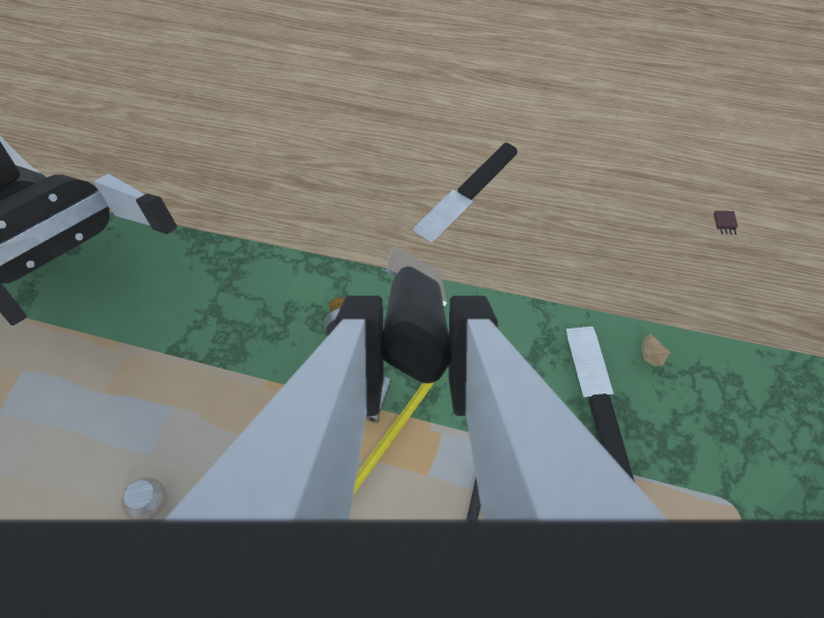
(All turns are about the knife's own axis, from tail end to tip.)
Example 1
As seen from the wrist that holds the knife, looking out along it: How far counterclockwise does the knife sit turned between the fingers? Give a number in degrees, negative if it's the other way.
-31
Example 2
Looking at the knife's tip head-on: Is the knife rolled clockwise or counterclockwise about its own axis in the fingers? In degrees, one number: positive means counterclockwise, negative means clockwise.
+31
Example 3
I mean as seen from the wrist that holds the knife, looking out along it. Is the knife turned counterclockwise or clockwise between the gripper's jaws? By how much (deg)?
31° clockwise
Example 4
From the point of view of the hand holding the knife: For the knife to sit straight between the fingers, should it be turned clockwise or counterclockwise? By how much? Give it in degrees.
31° counterclockwise
